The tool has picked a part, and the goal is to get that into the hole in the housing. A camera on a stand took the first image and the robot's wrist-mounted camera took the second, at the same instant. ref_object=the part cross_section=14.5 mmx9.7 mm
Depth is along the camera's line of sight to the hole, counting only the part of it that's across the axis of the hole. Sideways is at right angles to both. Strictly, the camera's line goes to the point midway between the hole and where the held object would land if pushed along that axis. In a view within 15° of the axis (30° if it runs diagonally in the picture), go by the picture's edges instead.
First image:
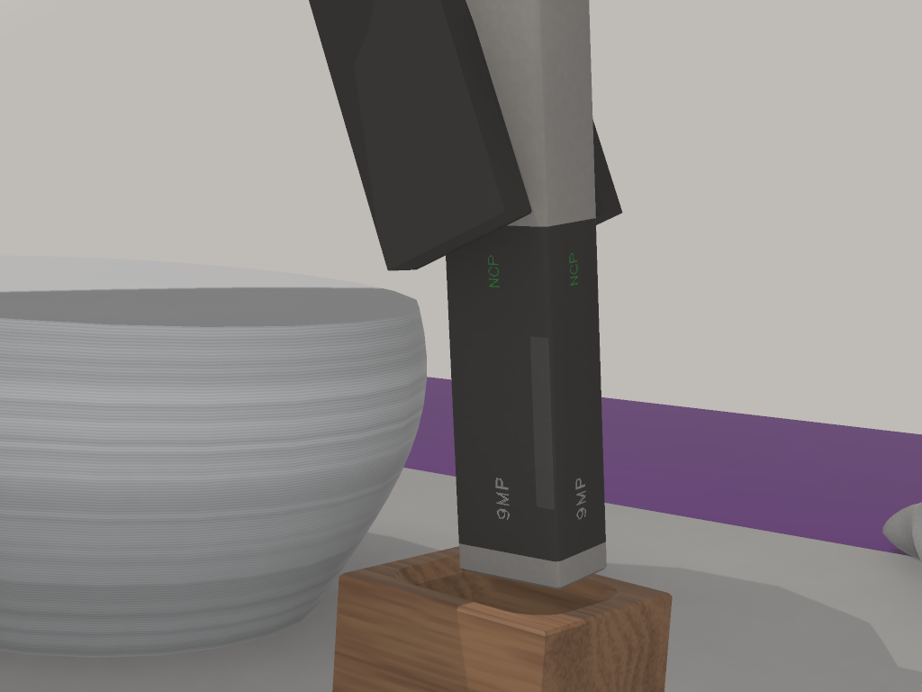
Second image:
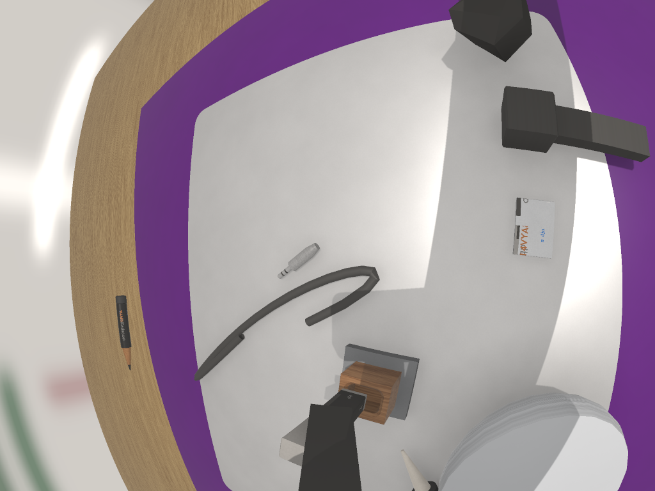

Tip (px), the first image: (533, 569)
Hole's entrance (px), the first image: (506, 582)
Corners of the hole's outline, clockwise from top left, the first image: (397, 575), (479, 554), (615, 590), (536, 614)
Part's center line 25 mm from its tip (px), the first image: (524, 355)
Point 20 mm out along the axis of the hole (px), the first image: (518, 414)
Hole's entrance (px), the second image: (362, 400)
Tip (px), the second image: (353, 398)
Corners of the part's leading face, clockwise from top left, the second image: (342, 387), (367, 394), (364, 409), (339, 402)
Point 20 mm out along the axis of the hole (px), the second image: (347, 416)
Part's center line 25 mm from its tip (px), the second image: (337, 416)
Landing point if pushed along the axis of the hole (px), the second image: (355, 396)
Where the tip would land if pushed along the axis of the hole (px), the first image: (531, 592)
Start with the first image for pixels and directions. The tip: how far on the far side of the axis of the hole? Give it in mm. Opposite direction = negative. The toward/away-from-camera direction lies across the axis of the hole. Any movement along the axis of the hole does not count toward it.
-3
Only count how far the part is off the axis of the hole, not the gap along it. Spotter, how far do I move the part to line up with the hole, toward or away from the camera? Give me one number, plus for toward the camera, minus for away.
-3 mm
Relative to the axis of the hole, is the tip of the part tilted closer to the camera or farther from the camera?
Farther
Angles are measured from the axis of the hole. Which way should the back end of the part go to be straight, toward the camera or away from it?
Away from the camera, by 3°.
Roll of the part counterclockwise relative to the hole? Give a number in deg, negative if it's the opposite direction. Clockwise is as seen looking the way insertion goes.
0
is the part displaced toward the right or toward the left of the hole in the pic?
toward the right
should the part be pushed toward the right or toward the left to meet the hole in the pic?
toward the left
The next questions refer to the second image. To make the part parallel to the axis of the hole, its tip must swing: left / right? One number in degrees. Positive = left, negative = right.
0
